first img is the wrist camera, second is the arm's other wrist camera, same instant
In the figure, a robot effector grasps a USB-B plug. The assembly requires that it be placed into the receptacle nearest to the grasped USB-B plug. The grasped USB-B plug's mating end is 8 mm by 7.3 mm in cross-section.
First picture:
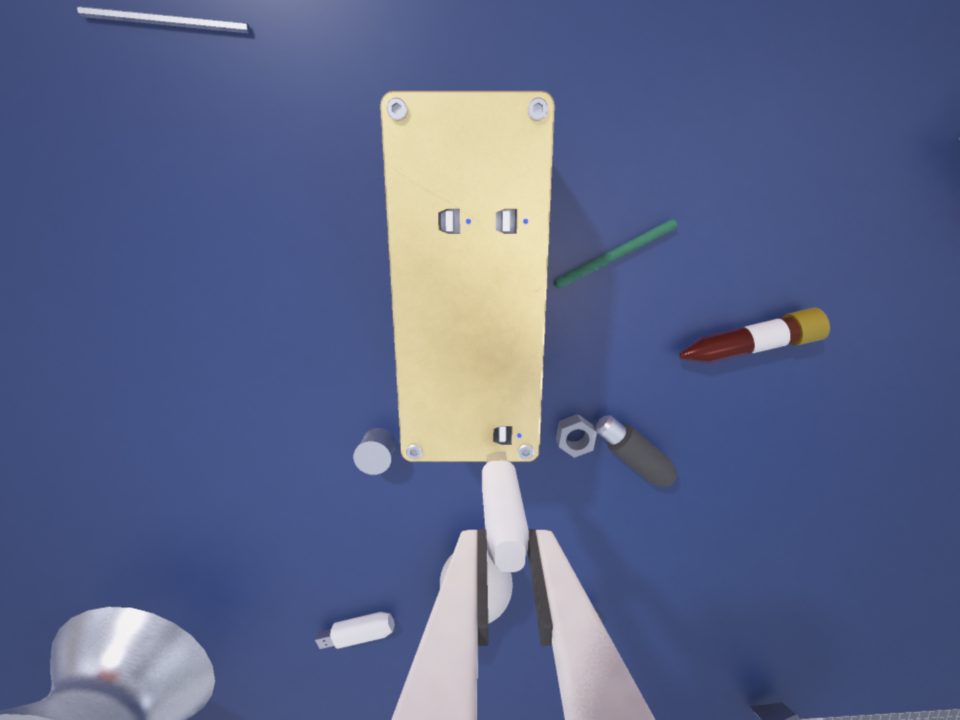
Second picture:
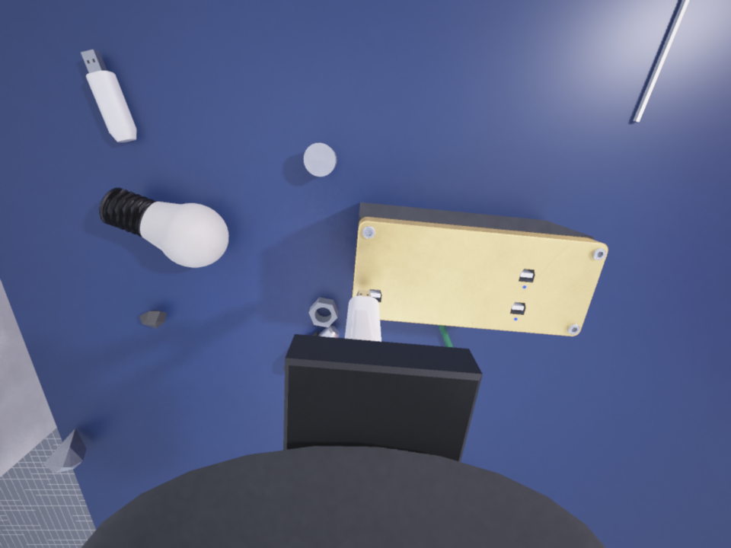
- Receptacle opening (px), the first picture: (502, 435)
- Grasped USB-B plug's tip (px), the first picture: (496, 460)
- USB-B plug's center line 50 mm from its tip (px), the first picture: (509, 555)
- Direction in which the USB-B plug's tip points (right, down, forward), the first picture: [-0.04, -0.30, 0.95]
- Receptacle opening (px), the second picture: (374, 295)
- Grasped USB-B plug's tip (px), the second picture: (363, 296)
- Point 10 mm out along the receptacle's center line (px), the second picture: (375, 303)
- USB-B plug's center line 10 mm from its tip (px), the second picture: (363, 304)
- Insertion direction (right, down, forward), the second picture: [0.00, -0.33, 0.94]
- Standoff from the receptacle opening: 9 mm
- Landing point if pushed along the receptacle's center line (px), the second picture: (363, 290)
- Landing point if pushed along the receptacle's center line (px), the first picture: (495, 449)
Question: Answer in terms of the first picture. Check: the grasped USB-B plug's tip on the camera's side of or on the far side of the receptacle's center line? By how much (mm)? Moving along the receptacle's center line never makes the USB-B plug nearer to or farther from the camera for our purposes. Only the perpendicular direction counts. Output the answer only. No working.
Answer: Far side, 6 mm
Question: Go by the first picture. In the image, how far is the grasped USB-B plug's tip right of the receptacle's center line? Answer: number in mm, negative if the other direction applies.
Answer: -3
